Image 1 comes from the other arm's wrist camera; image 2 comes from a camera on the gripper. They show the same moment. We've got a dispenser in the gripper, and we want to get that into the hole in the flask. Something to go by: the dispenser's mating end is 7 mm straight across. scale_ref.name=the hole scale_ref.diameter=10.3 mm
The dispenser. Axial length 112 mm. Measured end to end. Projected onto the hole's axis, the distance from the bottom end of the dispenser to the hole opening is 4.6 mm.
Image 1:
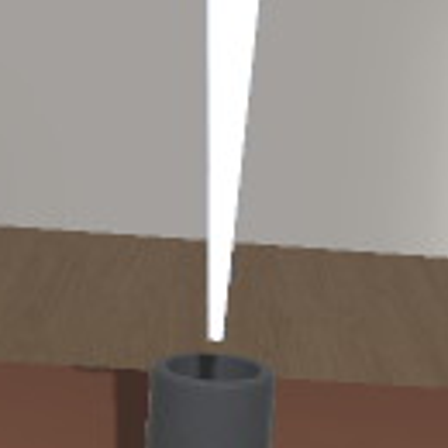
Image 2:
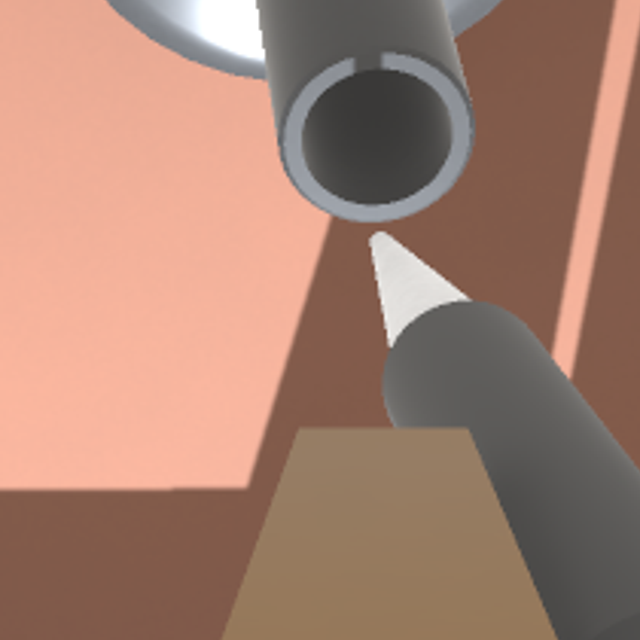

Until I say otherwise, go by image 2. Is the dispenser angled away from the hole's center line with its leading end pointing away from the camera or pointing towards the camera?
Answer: Away
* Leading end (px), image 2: x=380, y=242
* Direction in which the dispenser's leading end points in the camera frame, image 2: [0.00, -0.24, 0.97]
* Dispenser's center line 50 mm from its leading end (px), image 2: x=465, y=383
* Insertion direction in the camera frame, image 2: [-0.02, -0.57, 0.82]

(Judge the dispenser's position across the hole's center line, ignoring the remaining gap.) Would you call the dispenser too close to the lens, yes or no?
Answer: No

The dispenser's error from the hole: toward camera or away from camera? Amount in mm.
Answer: Away from camera, 5 mm.

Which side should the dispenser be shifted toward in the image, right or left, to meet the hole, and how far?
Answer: Right, 1 mm

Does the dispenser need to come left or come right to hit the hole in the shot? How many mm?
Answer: Right, 1 mm
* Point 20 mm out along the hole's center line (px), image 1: x=226, y=184
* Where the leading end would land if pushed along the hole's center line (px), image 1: x=212, y=381
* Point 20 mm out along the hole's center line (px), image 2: x=408, y=285
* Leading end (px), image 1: x=215, y=339
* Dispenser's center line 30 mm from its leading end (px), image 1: x=229, y=58
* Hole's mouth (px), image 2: x=377, y=137
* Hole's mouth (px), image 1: x=213, y=367
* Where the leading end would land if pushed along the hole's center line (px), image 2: x=374, y=209
